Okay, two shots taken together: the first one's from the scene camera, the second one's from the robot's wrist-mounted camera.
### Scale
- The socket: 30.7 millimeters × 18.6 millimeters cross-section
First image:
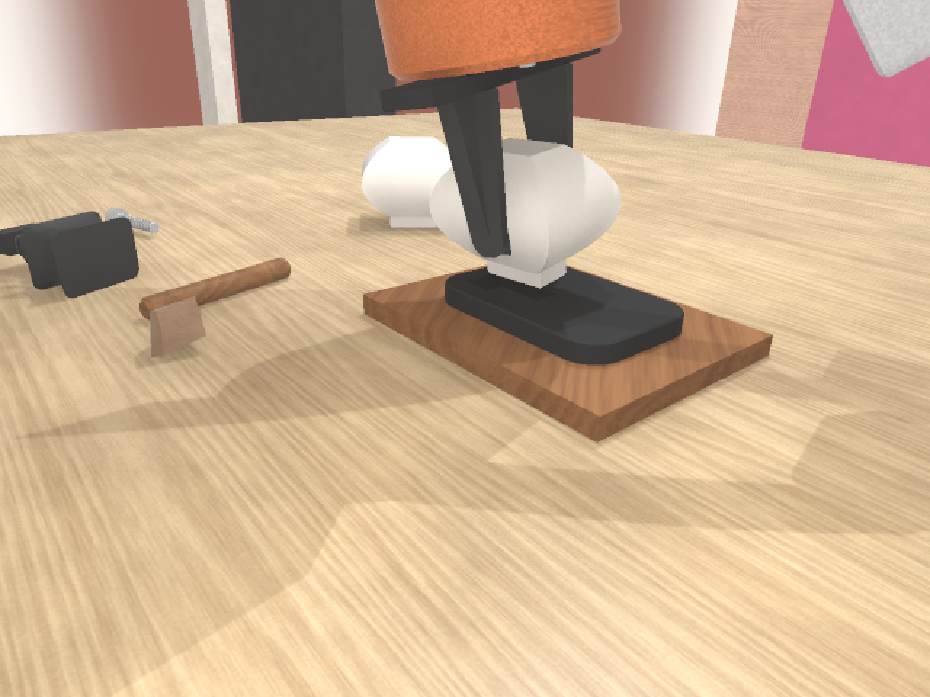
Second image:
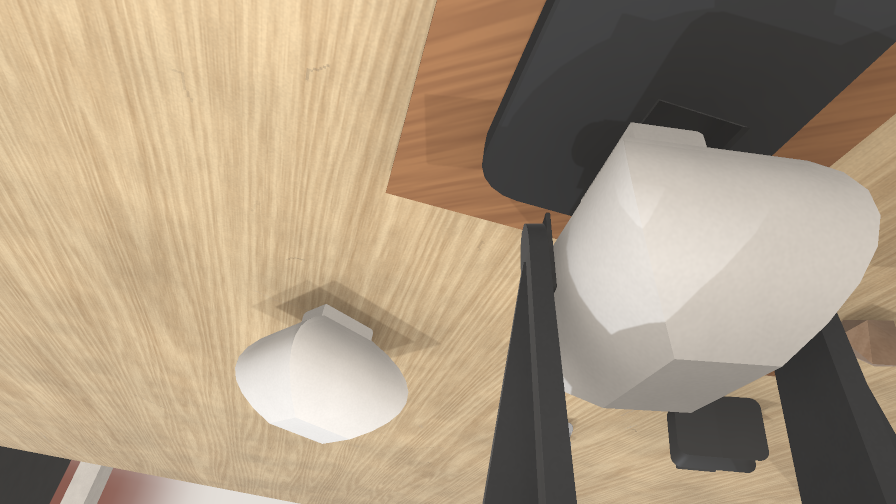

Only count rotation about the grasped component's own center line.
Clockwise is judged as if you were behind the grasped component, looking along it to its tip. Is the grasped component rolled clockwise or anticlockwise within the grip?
clockwise

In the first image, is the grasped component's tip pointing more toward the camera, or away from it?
away

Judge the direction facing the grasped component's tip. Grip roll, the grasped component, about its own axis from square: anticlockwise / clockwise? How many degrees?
anticlockwise, 10.3°

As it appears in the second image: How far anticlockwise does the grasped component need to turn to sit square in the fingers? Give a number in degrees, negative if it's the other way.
10.3

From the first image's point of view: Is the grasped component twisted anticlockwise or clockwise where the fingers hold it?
clockwise
